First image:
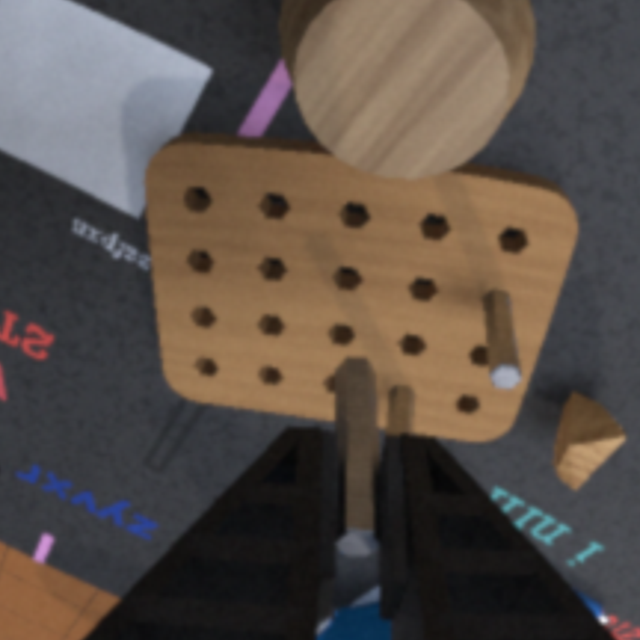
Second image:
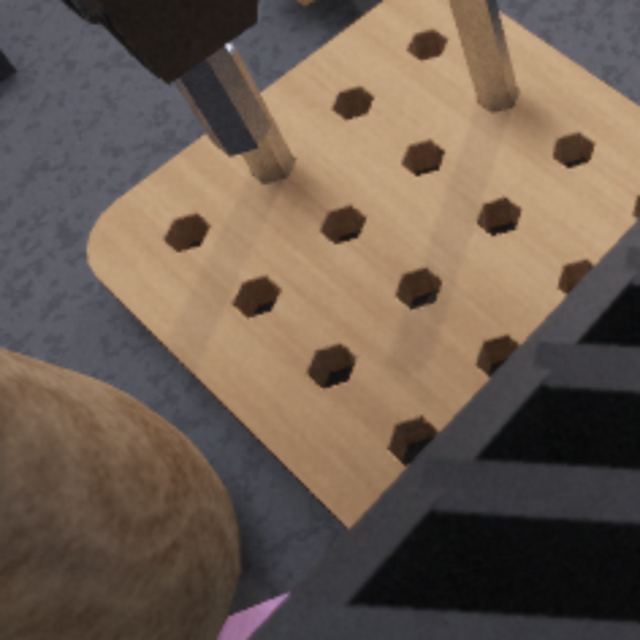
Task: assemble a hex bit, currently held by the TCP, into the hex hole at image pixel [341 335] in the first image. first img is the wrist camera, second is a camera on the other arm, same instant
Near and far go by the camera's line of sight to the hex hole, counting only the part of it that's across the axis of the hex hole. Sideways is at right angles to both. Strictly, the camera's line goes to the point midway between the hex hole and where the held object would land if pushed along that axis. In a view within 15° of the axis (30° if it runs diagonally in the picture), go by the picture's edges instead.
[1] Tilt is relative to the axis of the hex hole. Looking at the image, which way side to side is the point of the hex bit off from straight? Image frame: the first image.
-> Left
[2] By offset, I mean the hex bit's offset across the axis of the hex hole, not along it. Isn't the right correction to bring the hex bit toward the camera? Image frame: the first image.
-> No
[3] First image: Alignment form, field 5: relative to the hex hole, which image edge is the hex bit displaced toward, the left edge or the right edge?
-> Right edge
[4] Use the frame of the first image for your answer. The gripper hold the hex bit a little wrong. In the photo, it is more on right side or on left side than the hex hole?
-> Right side
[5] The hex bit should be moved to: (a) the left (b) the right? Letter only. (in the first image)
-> a
